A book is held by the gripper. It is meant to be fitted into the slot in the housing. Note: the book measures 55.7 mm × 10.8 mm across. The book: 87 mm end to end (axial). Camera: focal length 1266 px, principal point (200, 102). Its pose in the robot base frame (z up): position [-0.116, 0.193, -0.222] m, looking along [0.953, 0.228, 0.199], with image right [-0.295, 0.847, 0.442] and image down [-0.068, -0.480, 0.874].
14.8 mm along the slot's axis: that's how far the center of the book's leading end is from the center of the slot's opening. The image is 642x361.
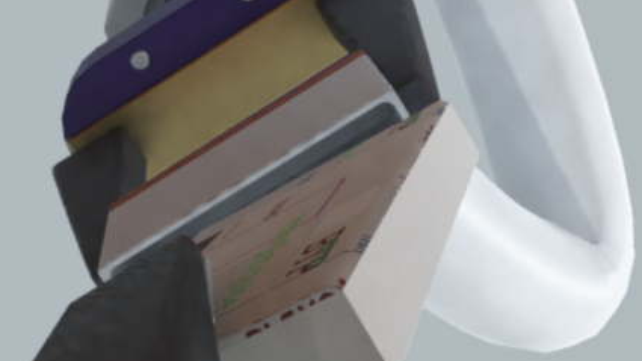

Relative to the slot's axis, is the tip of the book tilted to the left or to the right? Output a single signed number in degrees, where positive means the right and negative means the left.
17
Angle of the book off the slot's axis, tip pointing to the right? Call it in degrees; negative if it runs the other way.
17
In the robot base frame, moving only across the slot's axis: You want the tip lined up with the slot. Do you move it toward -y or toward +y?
-y
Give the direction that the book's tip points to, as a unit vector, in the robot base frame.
[0.82, 0.55, 0.15]
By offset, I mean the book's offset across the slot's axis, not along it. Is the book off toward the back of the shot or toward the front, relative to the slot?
Toward the front
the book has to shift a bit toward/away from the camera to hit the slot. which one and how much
away, 3 mm
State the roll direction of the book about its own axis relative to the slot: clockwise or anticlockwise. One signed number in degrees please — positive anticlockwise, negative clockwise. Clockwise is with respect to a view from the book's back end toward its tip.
0
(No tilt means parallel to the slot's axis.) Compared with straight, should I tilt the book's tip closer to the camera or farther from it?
Closer to the camera.
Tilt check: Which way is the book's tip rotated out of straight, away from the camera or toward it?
The tip is rotated 6° away from the camera.
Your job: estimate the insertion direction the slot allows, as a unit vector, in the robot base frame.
[0.95, 0.32, 0.00]
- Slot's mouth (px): (263, 213)
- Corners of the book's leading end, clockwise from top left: (149, 259), (445, 96), (483, 158), (182, 316)
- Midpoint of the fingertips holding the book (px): (184, 351)
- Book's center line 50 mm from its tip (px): (220, 322)
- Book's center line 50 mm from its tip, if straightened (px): (348, 339)
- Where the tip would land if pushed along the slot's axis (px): (299, 185)
